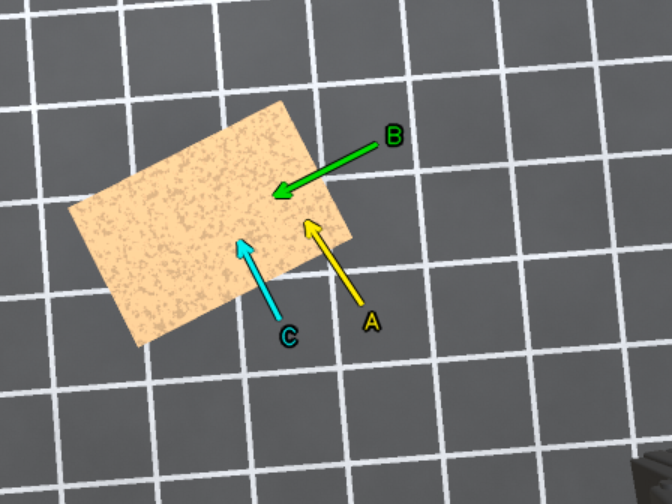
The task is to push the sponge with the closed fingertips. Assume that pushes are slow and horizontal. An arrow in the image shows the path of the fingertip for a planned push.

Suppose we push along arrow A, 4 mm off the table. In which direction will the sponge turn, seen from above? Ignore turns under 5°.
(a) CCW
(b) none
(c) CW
a

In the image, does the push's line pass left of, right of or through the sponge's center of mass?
Right of it

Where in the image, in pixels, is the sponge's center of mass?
(209, 226)
